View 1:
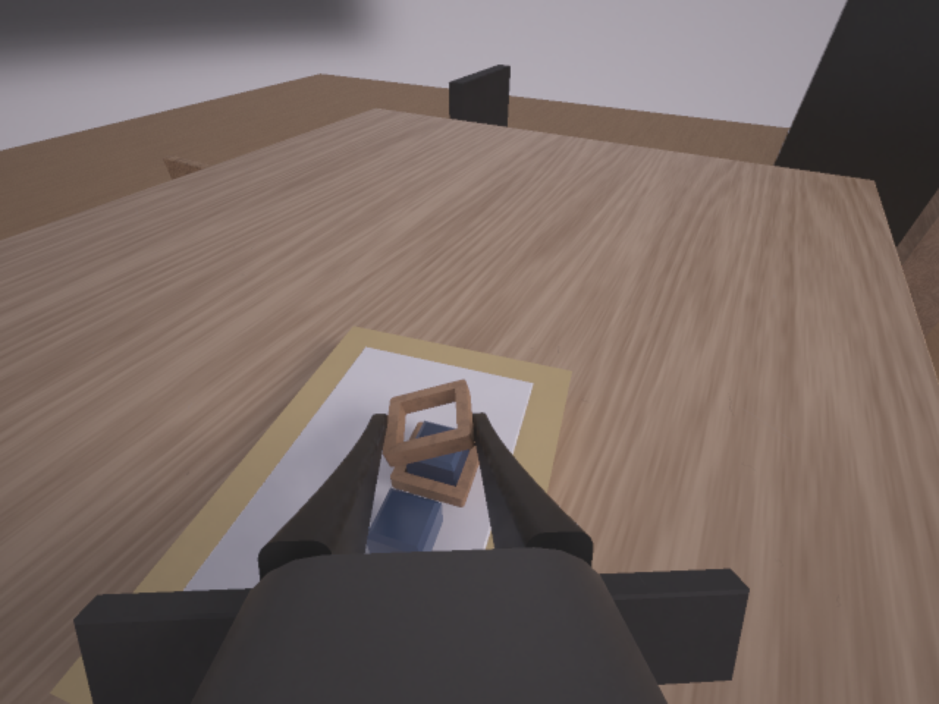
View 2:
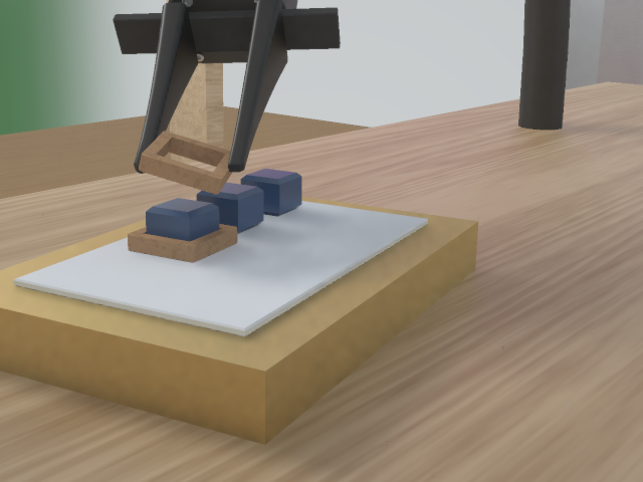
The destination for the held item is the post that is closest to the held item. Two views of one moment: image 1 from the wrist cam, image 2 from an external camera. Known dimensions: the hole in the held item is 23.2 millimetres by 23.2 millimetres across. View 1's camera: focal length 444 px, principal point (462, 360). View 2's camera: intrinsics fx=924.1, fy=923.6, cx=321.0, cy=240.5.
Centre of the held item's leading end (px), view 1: (432, 427)
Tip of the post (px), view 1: (438, 441)
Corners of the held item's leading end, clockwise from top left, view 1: (396, 409), (470, 390), (475, 448), (389, 468)
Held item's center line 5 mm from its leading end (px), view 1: (428, 418)
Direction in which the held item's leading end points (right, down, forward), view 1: [0.28, 0.78, 0.56]
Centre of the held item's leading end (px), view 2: (188, 169)
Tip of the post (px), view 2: (182, 204)
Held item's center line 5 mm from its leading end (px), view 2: (190, 158)
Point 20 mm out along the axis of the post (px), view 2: (181, 155)
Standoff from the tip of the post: 13.8 mm
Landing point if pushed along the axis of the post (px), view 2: (189, 202)
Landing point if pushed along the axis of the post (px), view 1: (434, 448)

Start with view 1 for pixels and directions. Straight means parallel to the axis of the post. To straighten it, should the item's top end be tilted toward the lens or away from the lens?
Toward the lens, 8 degrees.

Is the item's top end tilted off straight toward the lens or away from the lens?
Away from the lens, 8 degrees.

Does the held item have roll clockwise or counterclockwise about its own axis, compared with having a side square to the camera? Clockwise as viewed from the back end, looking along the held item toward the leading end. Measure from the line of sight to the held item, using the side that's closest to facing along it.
Clockwise

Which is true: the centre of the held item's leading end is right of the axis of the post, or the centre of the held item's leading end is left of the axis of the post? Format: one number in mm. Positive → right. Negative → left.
-1.9

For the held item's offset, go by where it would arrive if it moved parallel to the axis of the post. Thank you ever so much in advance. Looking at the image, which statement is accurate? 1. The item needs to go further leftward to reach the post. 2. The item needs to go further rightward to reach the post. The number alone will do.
2

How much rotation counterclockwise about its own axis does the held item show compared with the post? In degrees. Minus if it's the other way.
22

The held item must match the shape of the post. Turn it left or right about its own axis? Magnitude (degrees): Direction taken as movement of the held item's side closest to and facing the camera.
22° left

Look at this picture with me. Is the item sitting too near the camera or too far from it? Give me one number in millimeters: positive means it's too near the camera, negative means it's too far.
+3.5 mm

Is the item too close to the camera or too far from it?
Too close
